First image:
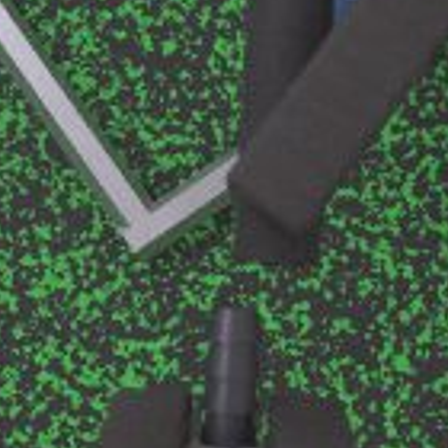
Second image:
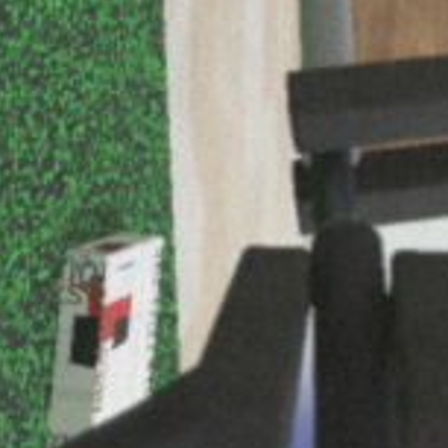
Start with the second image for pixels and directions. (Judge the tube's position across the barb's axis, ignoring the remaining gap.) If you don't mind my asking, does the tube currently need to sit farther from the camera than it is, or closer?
farther
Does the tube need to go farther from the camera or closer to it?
Farther from the camera, by 4.0 mm.
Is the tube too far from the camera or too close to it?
Too close to the camera, by 4.0 mm.
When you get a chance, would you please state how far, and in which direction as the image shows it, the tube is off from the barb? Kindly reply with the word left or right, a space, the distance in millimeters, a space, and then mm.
right 1.5 mm
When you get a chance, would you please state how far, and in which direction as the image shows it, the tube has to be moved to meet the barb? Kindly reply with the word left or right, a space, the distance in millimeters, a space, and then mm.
left 1.5 mm
